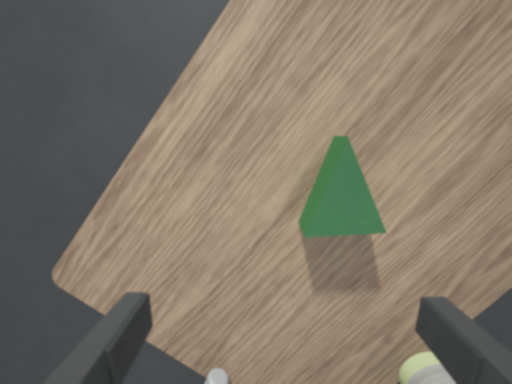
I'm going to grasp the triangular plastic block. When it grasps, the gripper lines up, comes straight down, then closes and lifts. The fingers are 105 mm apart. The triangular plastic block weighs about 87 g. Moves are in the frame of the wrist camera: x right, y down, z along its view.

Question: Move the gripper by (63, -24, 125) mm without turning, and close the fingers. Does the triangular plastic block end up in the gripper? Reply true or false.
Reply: true
